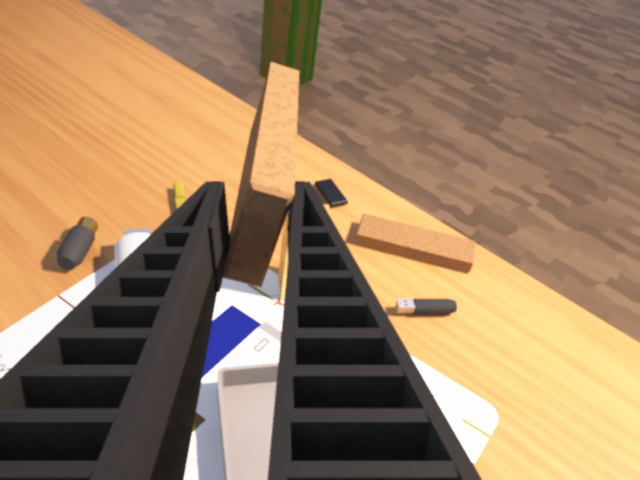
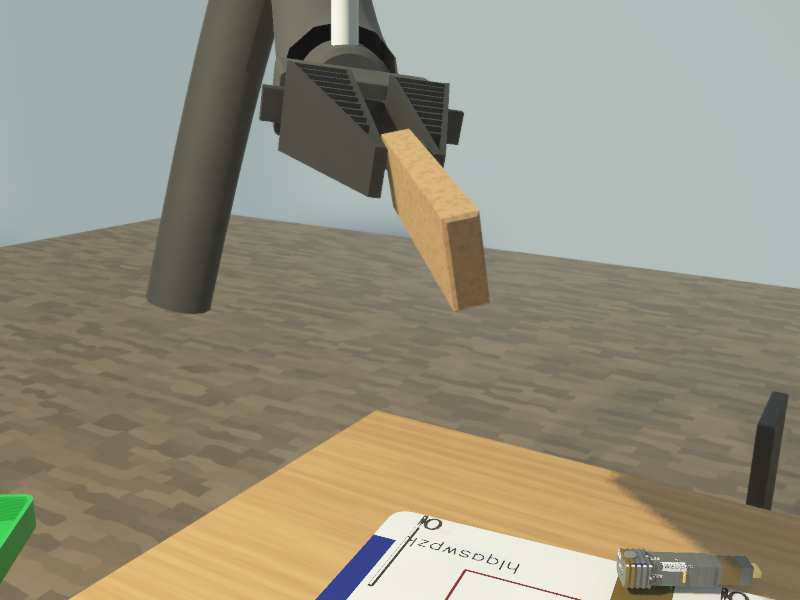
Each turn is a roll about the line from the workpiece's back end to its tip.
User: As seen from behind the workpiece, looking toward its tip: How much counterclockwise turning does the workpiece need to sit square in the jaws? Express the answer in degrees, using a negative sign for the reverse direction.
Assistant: 19
